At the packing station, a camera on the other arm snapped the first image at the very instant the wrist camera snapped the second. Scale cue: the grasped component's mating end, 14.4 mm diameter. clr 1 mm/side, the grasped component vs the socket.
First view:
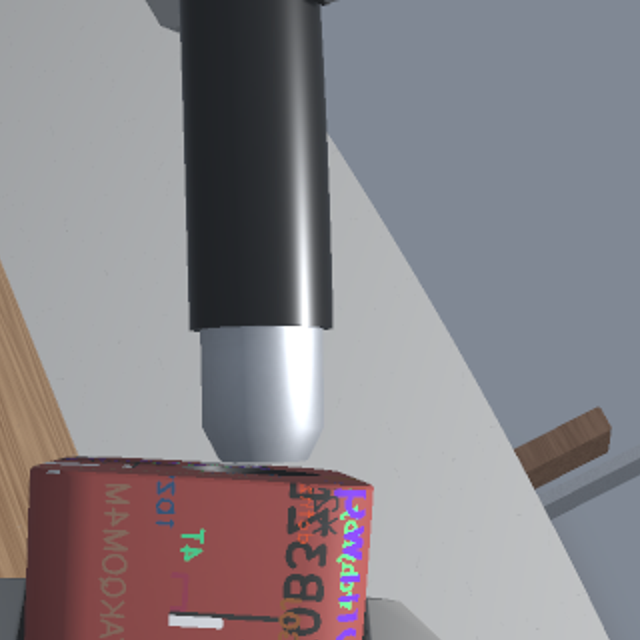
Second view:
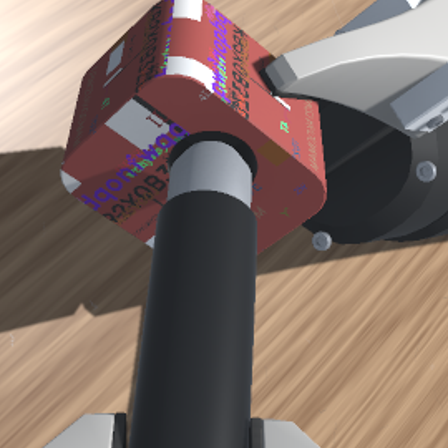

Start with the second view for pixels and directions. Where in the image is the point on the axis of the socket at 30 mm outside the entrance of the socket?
[207, 286]

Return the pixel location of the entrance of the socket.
[212, 166]

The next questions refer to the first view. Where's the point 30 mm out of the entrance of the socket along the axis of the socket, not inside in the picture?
[263, 217]

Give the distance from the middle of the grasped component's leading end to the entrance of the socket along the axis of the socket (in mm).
1.3

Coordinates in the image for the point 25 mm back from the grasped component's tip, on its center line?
[259, 249]

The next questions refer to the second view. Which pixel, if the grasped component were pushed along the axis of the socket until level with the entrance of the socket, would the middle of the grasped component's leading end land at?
[212, 157]

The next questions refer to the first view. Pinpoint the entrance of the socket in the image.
[251, 470]

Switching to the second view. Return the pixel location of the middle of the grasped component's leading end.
[211, 162]

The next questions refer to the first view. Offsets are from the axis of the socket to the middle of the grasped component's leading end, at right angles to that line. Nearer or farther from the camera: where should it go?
nearer

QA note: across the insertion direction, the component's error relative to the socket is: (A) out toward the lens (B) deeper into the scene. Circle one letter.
B

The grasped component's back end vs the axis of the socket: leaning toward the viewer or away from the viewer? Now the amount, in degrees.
2° toward

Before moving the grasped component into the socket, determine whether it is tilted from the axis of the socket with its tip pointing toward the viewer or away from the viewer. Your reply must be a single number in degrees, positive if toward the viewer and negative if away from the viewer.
-2

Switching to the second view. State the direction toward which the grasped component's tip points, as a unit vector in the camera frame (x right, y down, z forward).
[0.09, -0.85, 0.52]

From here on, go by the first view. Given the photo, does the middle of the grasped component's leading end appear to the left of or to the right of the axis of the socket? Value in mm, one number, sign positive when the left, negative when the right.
-1.4

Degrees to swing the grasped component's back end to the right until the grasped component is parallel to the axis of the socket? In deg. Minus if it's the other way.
4

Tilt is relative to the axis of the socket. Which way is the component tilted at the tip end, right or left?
Right

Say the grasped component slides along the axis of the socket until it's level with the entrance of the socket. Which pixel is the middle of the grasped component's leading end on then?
[263, 471]

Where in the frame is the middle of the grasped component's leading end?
[263, 459]
